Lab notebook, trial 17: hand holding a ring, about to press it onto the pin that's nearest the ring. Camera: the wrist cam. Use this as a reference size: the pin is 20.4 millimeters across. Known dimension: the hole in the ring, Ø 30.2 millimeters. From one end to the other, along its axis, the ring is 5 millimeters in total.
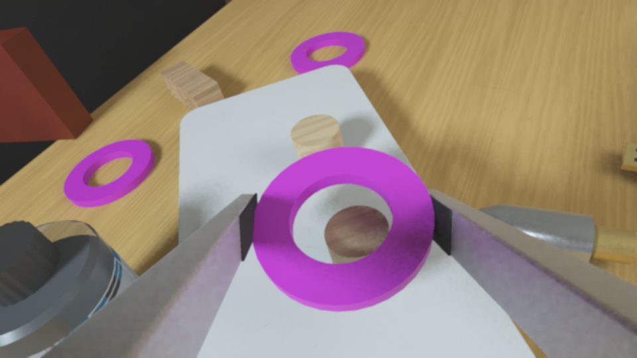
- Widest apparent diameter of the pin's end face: 66 px
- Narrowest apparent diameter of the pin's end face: 51 px

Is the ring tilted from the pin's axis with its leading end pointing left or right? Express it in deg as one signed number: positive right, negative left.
-1

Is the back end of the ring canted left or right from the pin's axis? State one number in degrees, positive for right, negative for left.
+1
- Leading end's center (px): (342, 224)

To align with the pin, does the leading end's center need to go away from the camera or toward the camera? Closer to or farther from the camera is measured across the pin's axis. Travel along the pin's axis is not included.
Away

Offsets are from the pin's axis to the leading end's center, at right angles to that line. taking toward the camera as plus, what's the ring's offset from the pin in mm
+1.2 mm
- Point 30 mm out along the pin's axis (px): (338, 159)

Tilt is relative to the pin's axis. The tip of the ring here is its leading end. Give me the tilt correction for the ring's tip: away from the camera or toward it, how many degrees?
Toward the camera, 9°

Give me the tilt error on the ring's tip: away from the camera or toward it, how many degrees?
Away from the camera, 9°
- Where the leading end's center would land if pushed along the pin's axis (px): (345, 235)
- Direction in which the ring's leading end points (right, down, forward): [0.18, 0.59, 0.79]
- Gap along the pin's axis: 5.6 mm
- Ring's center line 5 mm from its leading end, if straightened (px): (339, 213)
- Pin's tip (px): (356, 230)
